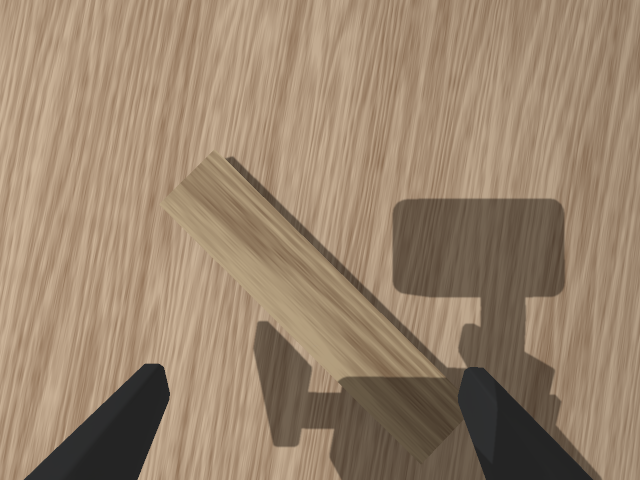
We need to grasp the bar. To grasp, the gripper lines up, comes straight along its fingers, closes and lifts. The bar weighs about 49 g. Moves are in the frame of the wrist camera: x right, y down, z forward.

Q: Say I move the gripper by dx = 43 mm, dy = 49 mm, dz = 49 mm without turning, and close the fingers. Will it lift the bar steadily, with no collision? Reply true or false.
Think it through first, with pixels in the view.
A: Open fingertips: [319, 444] and [510, 446]
Their height above the table: 12 mm
Way in: clear.
The fingers overlap it by 5 mm from their tips.
They meet a corner or a slope.
That's too steep for friction to hold.
Answer: false

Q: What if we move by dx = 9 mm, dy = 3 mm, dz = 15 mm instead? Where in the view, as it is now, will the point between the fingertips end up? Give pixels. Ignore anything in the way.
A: [343, 371]
